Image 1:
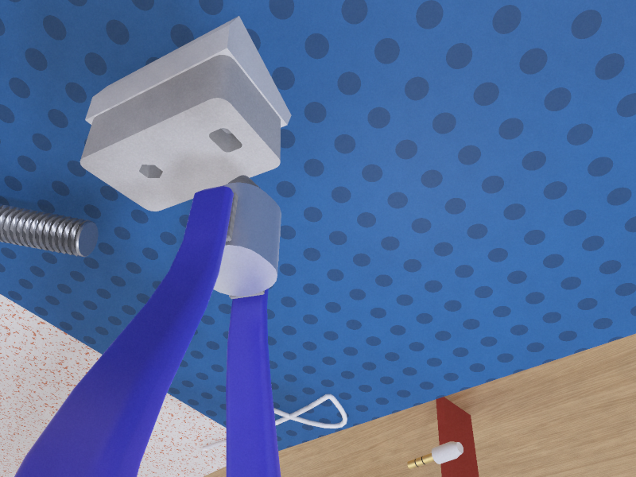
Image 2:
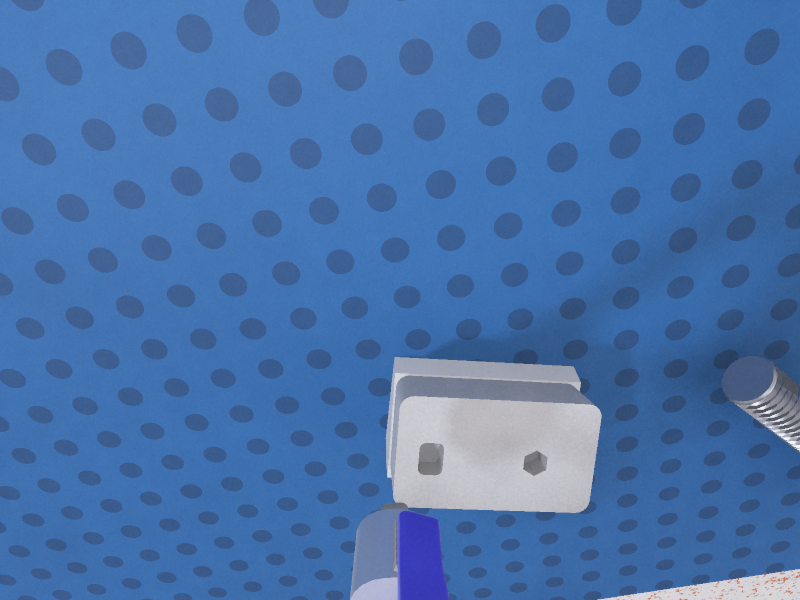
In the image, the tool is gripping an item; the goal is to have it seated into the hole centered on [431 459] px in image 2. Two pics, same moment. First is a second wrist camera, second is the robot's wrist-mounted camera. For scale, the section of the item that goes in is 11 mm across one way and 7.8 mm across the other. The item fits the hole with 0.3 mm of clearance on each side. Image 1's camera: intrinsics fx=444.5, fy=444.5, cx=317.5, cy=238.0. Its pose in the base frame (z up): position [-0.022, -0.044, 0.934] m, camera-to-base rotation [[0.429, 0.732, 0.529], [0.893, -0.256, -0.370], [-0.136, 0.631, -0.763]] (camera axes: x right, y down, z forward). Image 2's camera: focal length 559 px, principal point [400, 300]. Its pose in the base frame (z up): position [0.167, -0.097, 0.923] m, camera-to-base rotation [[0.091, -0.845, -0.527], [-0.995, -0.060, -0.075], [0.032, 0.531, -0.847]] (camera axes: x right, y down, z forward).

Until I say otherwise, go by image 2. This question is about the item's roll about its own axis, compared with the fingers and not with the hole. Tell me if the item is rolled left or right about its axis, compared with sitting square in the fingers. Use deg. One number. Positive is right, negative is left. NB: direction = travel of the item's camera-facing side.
-21
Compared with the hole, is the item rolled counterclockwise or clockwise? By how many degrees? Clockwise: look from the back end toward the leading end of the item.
Counterclockwise, 7°
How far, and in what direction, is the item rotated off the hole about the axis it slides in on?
7 degrees counterclockwise
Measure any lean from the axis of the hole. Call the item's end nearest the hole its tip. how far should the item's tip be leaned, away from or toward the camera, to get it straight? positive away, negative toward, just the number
+8°
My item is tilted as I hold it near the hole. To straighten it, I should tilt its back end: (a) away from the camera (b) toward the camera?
b
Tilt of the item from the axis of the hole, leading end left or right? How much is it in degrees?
Right, 5°
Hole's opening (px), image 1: [225, 140]
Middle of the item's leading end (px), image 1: [246, 188]
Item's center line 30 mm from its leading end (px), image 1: [235, 266]
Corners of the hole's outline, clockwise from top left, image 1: [206, 134], [225, 126], [244, 146], [226, 153]
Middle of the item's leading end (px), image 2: [395, 517]
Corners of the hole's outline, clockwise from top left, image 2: [420, 442], [444, 443], [441, 475], [417, 474]
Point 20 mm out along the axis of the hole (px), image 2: [438, 489]
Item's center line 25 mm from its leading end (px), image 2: [394, 589]
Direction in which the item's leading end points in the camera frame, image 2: [0.00, -0.33, 0.94]
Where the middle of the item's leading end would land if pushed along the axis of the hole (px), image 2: [390, 468]
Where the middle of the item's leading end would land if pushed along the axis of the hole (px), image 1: [250, 120]
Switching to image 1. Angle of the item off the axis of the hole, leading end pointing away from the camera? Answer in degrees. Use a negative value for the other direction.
+9
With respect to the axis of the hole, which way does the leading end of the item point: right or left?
Right
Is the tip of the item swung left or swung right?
It's swung right.
